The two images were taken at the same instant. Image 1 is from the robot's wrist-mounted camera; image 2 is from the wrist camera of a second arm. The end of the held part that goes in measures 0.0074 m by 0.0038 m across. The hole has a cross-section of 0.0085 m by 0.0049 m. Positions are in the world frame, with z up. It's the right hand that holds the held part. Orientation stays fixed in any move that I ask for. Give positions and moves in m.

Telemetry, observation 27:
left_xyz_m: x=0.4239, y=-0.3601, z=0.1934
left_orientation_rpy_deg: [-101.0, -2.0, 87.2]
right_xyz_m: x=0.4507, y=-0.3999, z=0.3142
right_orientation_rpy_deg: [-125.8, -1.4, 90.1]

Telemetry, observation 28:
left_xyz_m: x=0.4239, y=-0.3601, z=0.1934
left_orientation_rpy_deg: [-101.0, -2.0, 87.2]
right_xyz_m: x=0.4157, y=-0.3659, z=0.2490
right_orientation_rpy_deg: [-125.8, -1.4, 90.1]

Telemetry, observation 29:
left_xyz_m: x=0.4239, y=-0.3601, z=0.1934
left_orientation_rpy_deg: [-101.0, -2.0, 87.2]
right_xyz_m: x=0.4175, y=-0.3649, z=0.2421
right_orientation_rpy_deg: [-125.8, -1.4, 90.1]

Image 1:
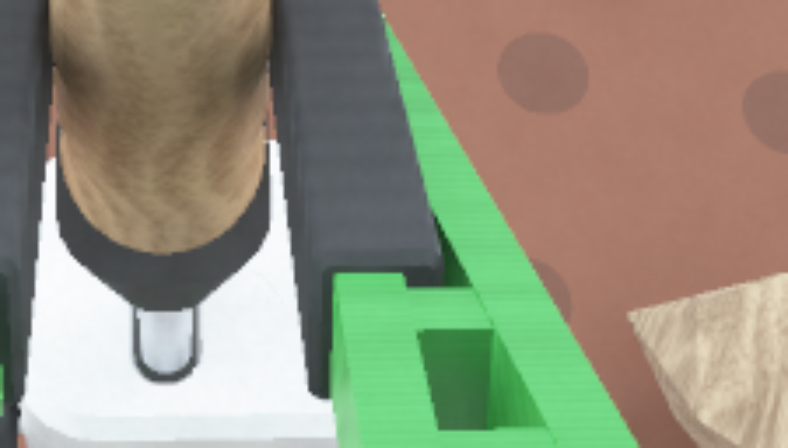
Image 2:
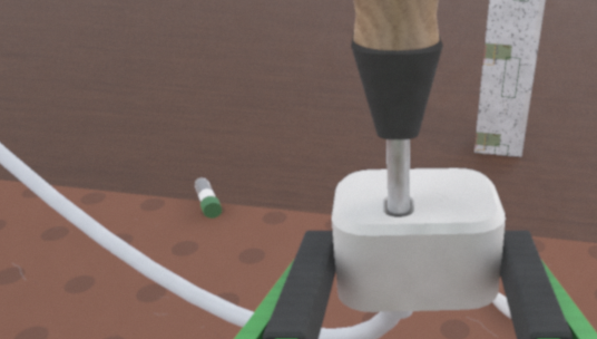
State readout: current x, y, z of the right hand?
x=0.4175, y=-0.3649, z=0.2421

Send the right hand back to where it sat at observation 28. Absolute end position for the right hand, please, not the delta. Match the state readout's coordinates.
x=0.4157, y=-0.3659, z=0.2490
